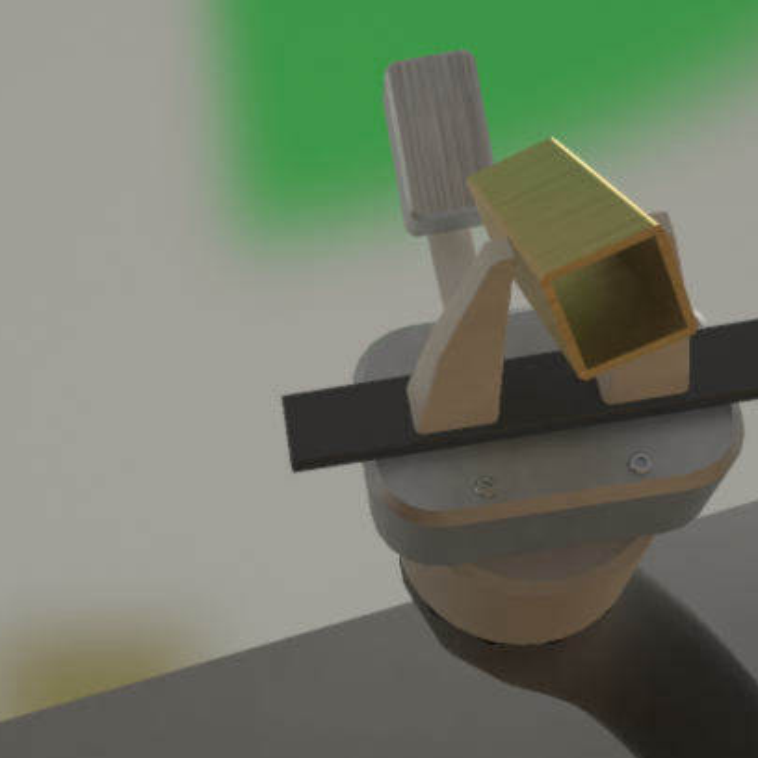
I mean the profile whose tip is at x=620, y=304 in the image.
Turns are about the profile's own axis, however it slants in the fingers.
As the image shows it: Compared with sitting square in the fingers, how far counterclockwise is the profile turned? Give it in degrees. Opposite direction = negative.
16.1
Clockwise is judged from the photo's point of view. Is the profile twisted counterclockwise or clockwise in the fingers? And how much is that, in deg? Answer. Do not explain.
counterclockwise, 16.1°
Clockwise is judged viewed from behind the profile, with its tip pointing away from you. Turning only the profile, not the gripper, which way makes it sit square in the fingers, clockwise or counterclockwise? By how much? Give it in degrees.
counterclockwise, 16.1°
